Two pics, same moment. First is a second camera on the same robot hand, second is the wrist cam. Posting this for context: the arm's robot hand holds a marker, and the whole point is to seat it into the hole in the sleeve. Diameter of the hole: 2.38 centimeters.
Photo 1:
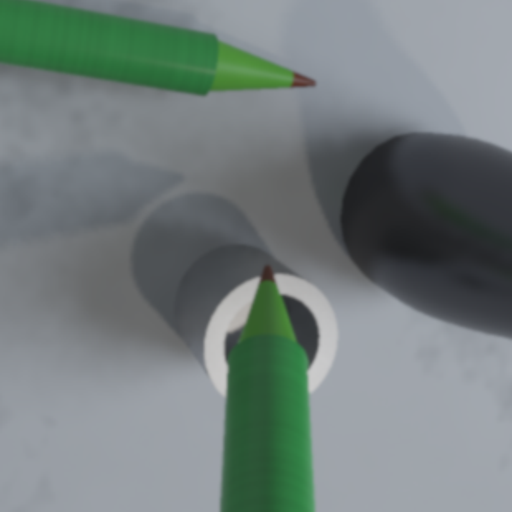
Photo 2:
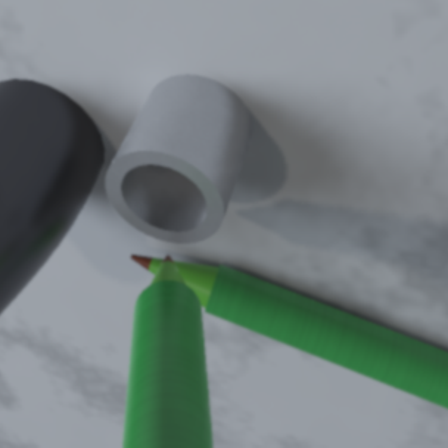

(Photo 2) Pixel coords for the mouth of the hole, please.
[163, 199]

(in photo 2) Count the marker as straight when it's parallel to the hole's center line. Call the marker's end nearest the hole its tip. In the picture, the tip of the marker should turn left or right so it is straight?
right

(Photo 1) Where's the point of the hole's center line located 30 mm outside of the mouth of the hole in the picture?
[320, 391]

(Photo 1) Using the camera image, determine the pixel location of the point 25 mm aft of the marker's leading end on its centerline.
[267, 348]

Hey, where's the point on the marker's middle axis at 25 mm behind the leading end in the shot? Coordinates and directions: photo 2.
[167, 303]

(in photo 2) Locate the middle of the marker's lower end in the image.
[167, 257]

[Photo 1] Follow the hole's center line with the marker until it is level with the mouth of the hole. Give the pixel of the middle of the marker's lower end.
[263, 264]

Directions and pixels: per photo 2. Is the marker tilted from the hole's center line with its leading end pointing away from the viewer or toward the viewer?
Away

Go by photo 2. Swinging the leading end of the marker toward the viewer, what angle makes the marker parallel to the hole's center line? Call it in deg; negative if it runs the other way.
30

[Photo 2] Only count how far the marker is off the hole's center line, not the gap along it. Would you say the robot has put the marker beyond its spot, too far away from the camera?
Yes

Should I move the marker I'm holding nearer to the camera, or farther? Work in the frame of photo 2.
I should move it nearer.

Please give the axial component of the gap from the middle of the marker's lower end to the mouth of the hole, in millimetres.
3 mm

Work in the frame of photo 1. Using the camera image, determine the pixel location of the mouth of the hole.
[272, 343]

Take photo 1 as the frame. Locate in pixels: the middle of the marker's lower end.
[267, 267]

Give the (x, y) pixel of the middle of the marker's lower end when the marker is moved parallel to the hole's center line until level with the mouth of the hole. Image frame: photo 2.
[171, 249]

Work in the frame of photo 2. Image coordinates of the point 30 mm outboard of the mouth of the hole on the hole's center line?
[122, 291]

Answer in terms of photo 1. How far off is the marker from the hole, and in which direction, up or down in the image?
19 mm up
